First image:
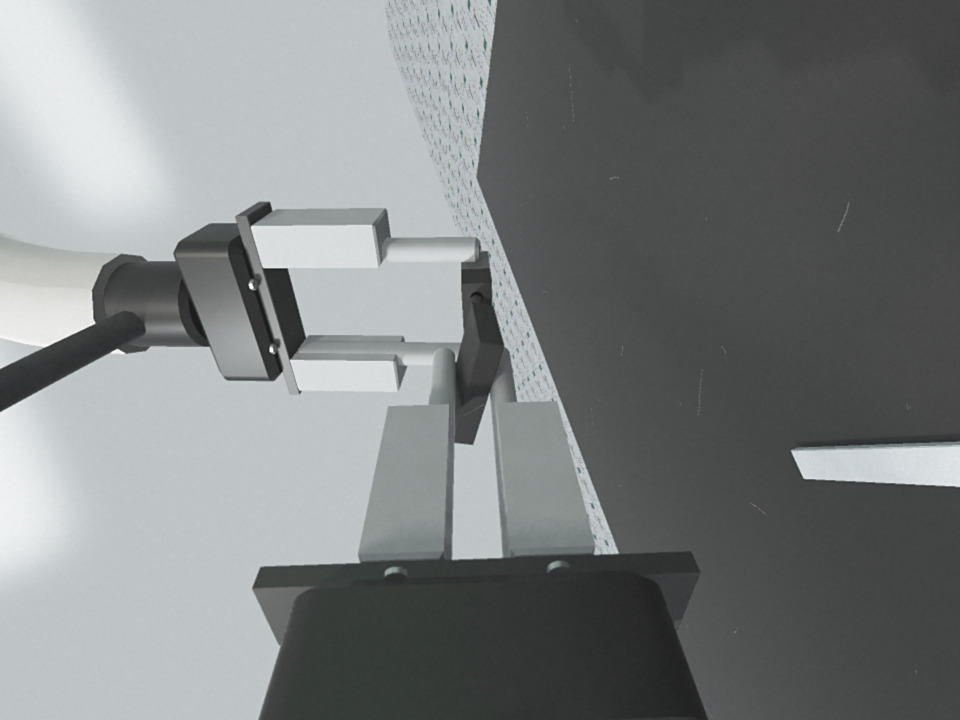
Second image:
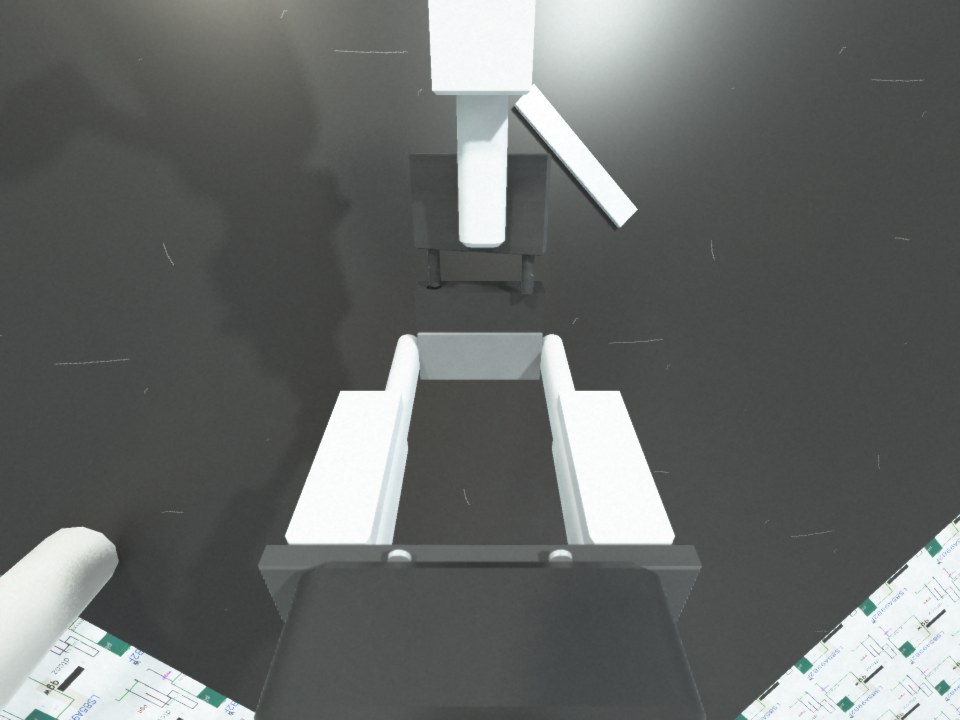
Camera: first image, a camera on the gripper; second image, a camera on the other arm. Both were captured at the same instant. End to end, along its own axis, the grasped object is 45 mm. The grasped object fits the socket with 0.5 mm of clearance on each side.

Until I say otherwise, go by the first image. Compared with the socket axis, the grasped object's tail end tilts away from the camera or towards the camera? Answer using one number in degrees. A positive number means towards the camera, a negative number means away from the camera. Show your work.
Leading end at (466,334)
30 mm back along its center line: (472,373)
If it were straight, that would be at (466,374)
The difference has a component of 0.3 px towards the camera
At about 2.15 px/mm, that's 0.3 / 2.15 = 0.1 mm
Its tail end leans asin(0.1 / 30) = 0° that way
Answer: 0
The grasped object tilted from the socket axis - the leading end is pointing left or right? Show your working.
Leading end at (466,334)
30 mm back along its center line: (472,373)
If it were straight, that would be at (466,374)
The difference has a component of 5.6 px right
At about 2.62 px/mm, that's 5.6 / 2.62 = 2.1 mm
Its tail end leans asin(2.1 / 30) = 4° that way, so its leading end points left
Answer: Left
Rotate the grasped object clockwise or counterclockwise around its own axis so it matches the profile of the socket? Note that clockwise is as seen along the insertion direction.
Counterclockwise
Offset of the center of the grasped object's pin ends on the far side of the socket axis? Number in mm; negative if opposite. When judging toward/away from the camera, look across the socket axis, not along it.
0.0
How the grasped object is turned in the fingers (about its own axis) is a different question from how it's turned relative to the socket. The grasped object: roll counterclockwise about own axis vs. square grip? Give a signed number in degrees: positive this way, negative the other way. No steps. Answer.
-15
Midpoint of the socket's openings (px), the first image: (478,333)
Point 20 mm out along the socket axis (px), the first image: (479,358)
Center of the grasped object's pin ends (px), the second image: (479,290)
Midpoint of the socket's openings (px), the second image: (480,286)
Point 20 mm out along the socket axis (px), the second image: (480,232)
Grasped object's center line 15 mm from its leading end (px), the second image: (479,248)
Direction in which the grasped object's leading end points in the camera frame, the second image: [0.00, 0.91, 0.42]
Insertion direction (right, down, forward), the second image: [0.00, 0.87, 0.49]
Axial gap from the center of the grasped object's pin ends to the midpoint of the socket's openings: 0.6 mm
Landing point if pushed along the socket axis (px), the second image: (479,291)
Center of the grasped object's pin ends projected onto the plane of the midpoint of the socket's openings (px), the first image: (466,333)
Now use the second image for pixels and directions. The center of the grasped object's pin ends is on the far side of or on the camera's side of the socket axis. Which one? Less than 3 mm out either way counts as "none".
Camera's side
